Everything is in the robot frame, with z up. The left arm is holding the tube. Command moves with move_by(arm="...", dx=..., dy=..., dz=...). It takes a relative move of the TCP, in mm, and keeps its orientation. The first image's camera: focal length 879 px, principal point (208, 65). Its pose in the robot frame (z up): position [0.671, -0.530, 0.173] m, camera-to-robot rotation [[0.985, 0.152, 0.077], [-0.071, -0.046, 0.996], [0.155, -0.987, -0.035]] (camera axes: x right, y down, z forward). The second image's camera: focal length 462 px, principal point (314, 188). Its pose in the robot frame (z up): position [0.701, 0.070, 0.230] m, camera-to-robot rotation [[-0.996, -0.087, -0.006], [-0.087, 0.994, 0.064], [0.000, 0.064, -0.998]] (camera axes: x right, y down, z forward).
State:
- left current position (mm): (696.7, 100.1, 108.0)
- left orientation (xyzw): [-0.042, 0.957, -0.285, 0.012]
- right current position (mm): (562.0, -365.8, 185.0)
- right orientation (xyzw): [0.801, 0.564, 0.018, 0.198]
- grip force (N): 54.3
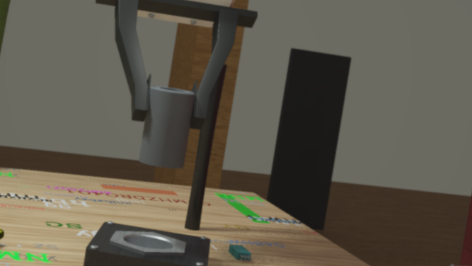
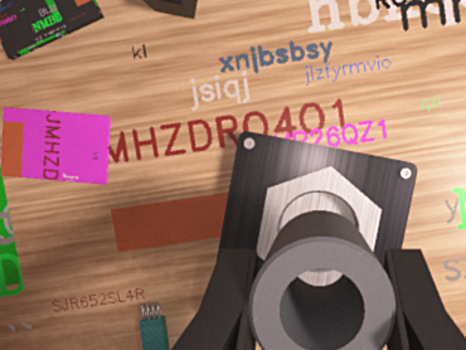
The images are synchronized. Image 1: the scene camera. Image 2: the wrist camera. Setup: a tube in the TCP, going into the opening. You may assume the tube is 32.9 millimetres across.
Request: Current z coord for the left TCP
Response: 108.0
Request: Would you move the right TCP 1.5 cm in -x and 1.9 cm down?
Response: move_by(arm="right", dx=-15.0, dy=0.0, dz=-19.0)
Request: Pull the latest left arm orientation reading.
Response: [-0.042, 0.957, -0.285, 0.012]
